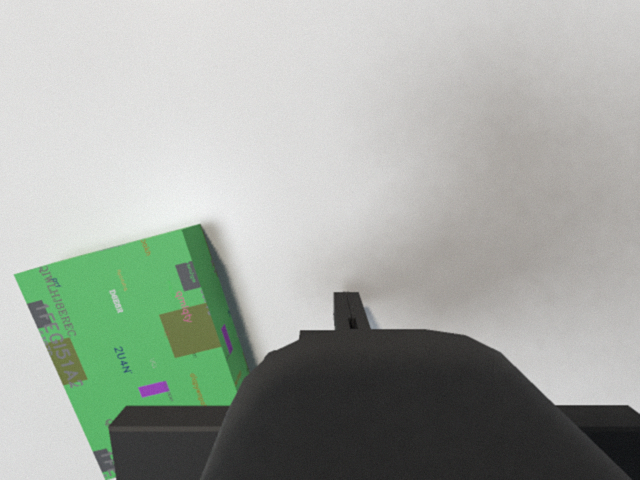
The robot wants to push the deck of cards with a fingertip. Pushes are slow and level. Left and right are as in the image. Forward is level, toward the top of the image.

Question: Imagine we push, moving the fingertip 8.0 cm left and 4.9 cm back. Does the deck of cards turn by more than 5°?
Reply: Yes
